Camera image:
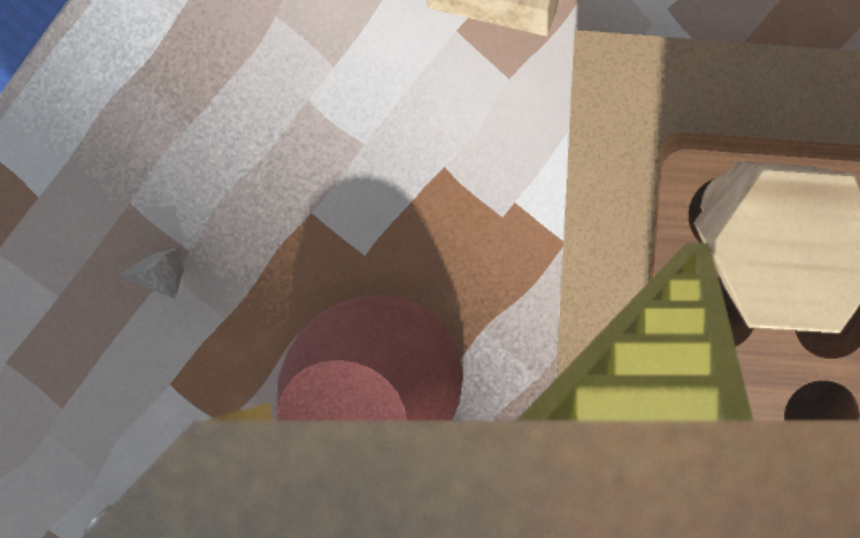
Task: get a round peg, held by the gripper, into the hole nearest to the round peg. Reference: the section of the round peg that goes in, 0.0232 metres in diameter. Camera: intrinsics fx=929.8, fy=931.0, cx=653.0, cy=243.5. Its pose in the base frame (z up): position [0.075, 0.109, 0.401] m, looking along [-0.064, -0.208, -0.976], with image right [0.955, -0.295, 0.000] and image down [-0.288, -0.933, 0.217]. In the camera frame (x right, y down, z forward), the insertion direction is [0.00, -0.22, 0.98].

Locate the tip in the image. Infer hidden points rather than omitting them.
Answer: (737, 206)

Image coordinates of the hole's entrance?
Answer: (727, 215)

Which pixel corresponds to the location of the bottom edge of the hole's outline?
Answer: (727, 253)

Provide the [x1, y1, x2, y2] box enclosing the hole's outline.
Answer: [688, 175, 767, 253]

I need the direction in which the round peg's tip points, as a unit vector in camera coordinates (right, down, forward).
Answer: [-0.02, -0.12, 0.99]

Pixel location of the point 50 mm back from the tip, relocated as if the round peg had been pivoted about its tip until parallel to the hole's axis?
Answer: (754, 240)

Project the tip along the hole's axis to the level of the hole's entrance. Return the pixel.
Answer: (732, 196)

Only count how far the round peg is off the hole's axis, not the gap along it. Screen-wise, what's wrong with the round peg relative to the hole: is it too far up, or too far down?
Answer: It's too far up on the screen.

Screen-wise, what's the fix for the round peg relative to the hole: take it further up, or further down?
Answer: Take it further down on the screen.

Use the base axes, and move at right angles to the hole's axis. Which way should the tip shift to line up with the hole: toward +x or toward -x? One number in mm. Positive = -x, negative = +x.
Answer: 3.3

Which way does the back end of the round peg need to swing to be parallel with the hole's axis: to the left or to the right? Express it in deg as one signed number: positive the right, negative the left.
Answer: -1

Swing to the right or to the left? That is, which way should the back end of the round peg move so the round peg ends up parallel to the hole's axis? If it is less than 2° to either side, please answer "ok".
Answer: ok

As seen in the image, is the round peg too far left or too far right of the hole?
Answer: Too far right

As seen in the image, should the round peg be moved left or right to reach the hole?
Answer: Left

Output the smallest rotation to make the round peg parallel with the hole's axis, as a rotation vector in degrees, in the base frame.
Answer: [5, -3, 0]

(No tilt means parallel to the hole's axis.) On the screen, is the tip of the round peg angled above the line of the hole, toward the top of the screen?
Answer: No

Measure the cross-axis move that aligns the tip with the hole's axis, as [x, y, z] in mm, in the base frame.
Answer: [-3.3, -5.6, 0.0]

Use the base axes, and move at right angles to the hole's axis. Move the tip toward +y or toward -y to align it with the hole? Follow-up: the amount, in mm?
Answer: -y, 5.6 mm
